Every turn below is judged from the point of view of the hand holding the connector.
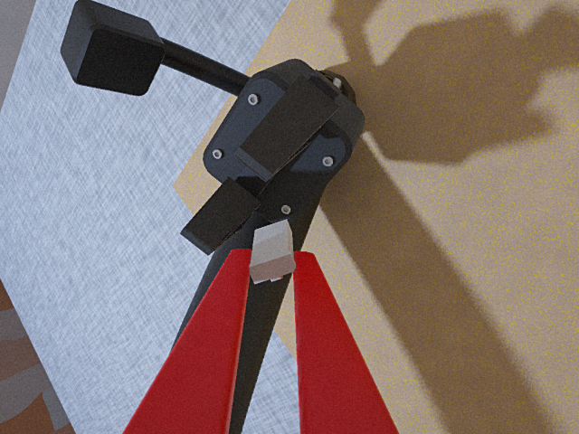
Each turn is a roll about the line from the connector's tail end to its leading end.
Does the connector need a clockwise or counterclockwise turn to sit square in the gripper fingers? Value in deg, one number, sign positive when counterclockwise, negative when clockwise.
-23
